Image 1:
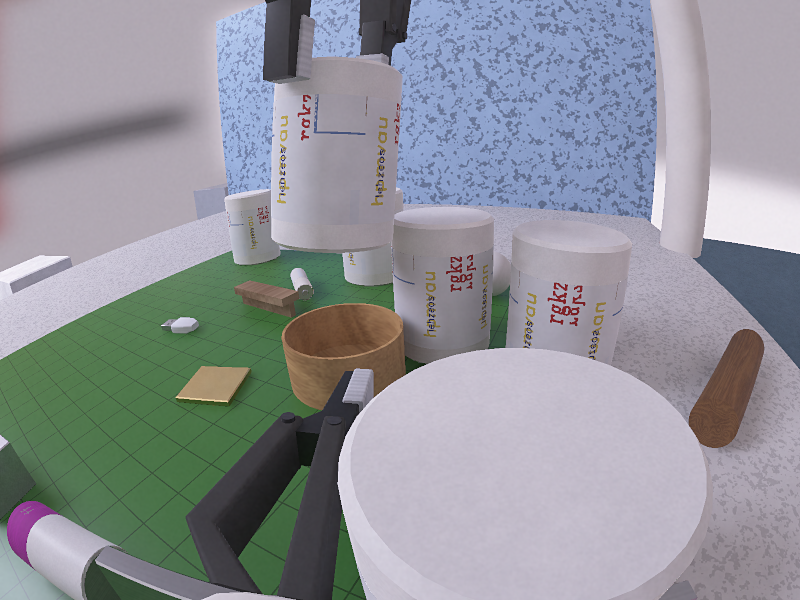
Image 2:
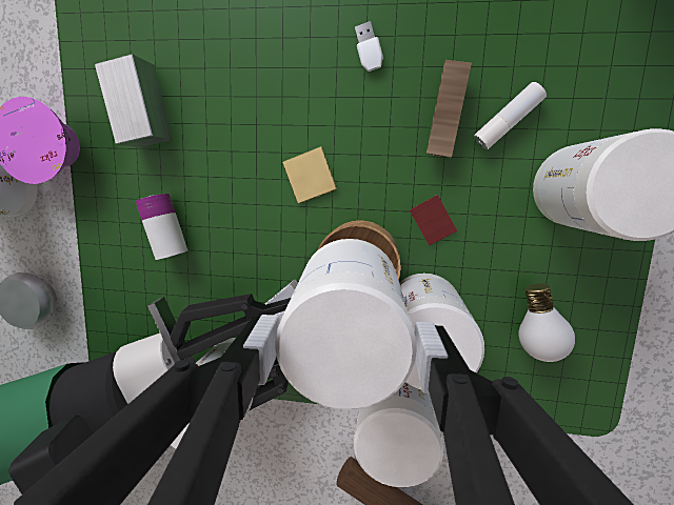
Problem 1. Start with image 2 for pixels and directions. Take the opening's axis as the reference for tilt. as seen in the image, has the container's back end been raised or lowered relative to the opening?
it's been lowered.
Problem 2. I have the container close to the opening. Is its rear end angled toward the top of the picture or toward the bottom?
Bottom
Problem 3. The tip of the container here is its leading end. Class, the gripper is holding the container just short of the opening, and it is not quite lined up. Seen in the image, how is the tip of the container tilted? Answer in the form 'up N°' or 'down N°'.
up 5°
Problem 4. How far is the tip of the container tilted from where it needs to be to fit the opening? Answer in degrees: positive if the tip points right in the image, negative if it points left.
-5°
